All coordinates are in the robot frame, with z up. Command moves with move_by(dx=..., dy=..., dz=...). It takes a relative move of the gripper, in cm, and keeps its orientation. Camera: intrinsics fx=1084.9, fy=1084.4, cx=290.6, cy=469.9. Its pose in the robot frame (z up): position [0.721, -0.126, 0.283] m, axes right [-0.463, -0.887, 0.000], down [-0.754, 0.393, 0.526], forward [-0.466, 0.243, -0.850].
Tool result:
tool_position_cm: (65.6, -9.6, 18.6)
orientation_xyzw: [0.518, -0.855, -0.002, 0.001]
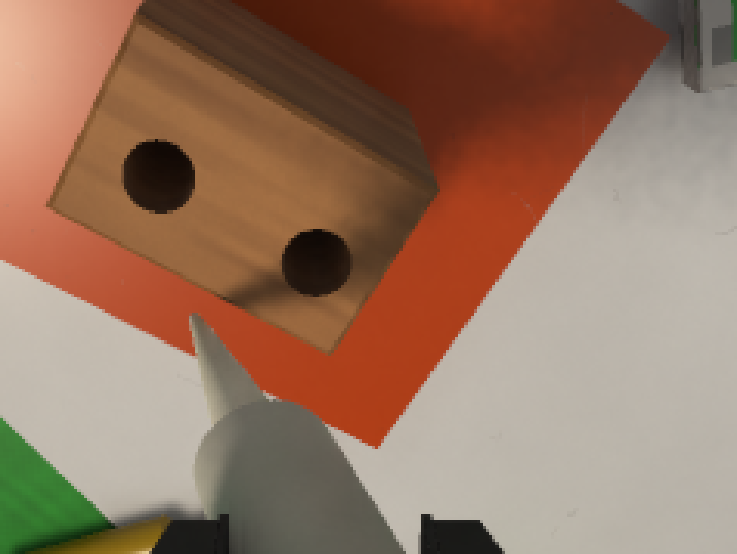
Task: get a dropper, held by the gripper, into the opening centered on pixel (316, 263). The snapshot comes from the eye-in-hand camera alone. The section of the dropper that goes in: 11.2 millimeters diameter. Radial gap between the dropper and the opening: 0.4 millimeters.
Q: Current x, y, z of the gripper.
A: (65.6, -9.6, 18.6)
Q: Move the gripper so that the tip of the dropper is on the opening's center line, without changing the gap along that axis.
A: move_by(dx=-0.1, dy=-2.3, dz=0.0)
